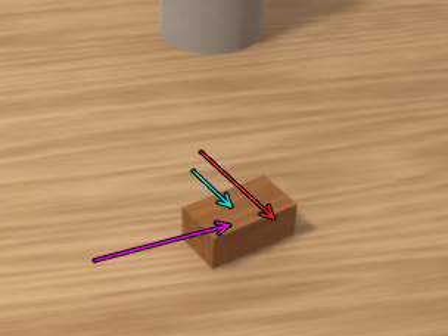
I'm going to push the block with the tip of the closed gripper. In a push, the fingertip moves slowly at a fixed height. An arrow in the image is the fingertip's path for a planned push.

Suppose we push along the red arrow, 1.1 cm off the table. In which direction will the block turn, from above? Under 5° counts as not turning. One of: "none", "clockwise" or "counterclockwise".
clockwise
